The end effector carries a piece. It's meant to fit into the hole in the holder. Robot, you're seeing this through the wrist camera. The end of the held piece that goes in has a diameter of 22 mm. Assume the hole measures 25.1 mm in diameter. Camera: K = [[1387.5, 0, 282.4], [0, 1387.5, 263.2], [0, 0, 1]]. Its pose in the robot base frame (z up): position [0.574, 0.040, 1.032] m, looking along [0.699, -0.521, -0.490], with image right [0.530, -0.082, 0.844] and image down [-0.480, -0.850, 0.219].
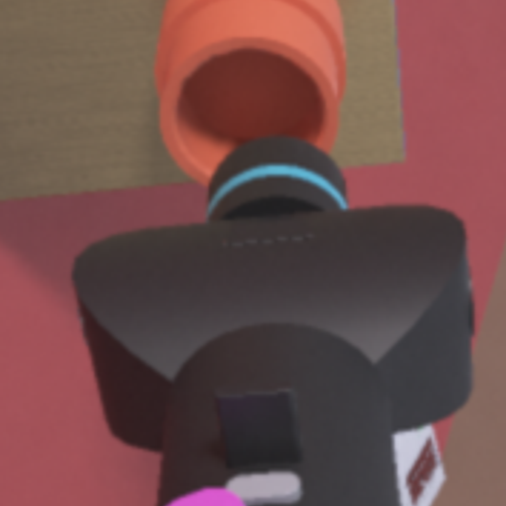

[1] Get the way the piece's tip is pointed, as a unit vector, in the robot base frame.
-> [0.85, 0.04, -0.53]

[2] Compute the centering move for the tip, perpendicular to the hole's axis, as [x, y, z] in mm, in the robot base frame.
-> [-2.5, 2.2, -3.8]

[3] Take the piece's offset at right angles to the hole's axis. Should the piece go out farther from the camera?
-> No

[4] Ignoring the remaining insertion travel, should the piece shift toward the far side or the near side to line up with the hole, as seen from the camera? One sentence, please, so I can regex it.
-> It should shift toward the near side.

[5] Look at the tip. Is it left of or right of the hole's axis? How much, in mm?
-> right, 4.8 mm

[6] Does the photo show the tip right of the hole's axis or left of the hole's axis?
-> right
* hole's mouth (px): [249, 119]
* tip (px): [277, 194]
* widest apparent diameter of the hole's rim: 147 px
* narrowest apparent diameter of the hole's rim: 130 px
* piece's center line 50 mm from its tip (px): [278, 396]
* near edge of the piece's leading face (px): [278, 135]
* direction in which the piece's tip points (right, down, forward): [0.00, -0.56, 0.83]
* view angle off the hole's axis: 28 degrees
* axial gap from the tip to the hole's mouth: 21.6 mm
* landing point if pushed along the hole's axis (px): [277, 128]
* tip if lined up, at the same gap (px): [247, 183]
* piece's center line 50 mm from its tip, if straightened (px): [278, 396]
